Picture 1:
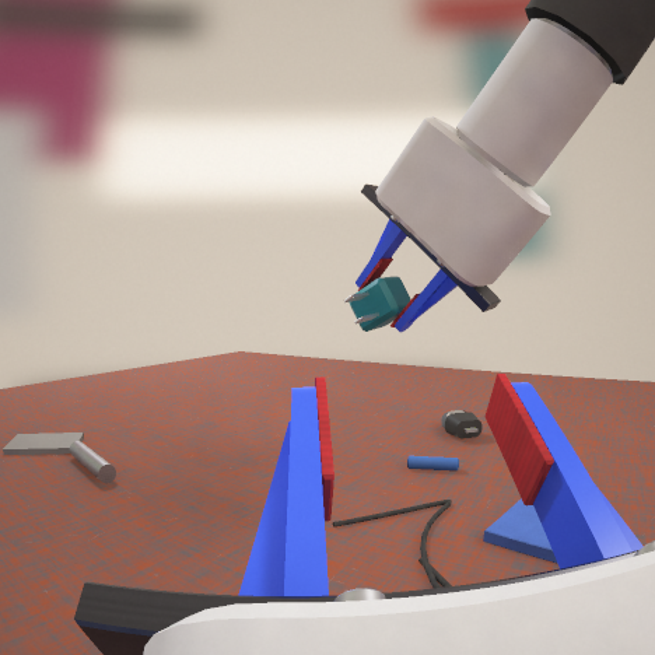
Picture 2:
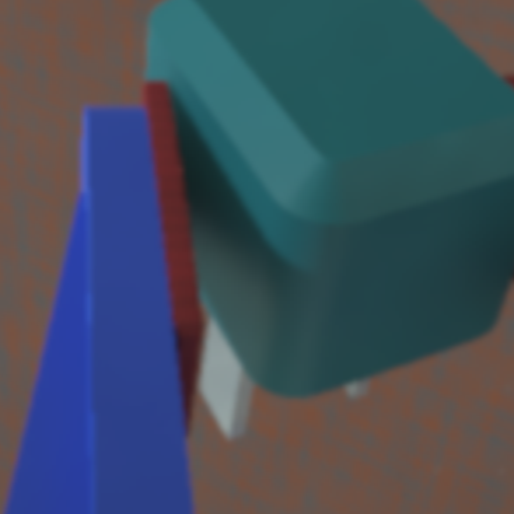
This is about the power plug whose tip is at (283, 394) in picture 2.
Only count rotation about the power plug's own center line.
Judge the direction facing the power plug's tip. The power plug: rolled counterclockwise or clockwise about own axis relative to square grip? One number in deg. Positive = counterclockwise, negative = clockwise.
-18
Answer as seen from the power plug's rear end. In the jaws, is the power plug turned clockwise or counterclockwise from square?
counterclockwise
